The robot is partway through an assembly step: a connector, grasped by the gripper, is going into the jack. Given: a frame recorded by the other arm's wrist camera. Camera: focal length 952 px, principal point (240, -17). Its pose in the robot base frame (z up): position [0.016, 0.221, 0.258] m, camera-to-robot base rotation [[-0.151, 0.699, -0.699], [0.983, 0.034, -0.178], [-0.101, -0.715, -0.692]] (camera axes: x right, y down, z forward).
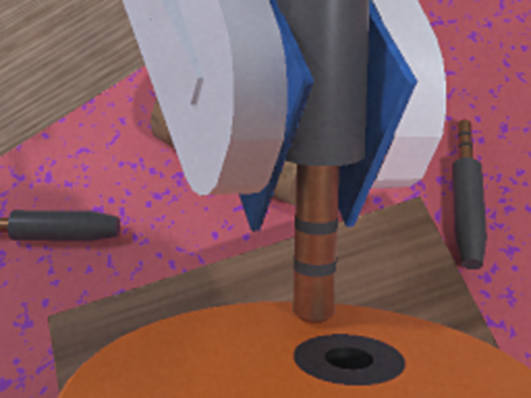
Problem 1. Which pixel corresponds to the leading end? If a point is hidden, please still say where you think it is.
(313, 316)

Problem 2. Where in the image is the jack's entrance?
(348, 358)

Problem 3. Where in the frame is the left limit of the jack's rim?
(324, 356)

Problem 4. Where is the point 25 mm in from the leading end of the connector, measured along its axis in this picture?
(321, 19)

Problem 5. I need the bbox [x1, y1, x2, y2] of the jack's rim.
[324, 347, 373, 370]

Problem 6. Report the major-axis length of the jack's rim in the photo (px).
50 px

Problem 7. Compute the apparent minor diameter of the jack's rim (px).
22 px

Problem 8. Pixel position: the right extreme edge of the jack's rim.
(373, 360)

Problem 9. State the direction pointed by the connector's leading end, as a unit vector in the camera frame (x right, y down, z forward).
[-0.02, 0.99, 0.10]

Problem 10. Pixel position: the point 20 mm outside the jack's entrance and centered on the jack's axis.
(356, 99)

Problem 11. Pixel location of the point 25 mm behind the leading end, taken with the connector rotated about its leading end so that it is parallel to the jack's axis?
(321, 18)

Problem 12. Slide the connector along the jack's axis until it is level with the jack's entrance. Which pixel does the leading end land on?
(313, 321)

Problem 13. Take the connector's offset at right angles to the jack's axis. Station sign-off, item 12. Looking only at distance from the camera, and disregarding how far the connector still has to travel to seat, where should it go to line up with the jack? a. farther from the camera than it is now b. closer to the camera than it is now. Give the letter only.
b

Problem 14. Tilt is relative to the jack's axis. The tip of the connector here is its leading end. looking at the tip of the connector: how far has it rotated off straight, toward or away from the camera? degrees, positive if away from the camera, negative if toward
+2°

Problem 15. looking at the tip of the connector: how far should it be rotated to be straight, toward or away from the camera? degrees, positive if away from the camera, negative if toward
-2°

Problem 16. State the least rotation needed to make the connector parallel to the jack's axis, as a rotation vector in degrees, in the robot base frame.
[0, -2, 0]

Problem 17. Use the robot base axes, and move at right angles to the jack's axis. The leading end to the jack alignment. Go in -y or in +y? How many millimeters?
+y, 3.4 mm

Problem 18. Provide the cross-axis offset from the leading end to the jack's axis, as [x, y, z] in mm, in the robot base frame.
[4.6, 3.4, 4.0]
